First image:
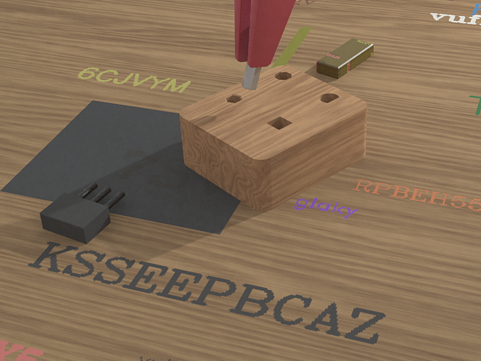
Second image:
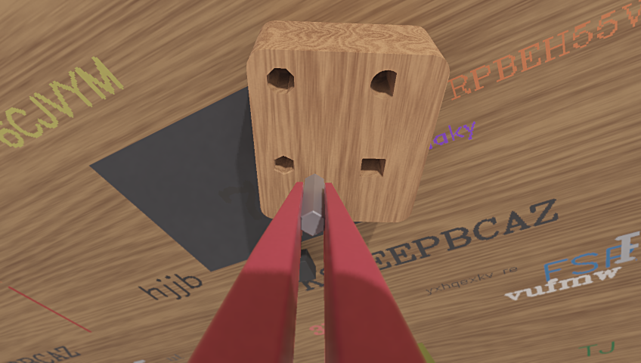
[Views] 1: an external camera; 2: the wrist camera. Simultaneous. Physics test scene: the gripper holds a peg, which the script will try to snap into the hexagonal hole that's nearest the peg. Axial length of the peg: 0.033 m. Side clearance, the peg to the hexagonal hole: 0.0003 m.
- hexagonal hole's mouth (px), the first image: [233, 98]
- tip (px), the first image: [248, 88]
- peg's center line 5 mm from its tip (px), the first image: [251, 78]
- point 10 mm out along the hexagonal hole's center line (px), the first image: [232, 80]
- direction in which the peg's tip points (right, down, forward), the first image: [-0.23, 0.91, 0.33]
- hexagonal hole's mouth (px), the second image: [283, 165]
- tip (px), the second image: [314, 183]
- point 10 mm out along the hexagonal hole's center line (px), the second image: [281, 182]
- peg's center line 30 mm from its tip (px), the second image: [312, 219]
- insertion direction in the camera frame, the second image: [0.01, -0.64, 0.77]
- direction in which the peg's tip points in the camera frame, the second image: [0.00, -0.32, 0.95]
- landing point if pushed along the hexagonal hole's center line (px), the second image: [314, 165]
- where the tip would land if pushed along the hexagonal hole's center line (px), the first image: [249, 106]
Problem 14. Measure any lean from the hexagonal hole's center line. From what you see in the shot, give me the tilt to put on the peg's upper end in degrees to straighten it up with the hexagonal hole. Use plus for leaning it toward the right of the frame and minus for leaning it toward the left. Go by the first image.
-16°
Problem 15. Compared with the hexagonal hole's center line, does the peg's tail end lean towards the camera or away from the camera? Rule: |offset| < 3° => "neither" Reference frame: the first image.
away
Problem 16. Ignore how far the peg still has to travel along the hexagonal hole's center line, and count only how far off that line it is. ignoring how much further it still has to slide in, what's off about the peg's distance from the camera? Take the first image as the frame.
it's too close
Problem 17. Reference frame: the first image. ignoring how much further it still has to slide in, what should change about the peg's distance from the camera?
make it farther
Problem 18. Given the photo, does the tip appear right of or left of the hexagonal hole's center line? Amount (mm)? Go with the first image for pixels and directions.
right, 7.5 mm
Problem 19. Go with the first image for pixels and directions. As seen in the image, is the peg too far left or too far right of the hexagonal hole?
Too far right
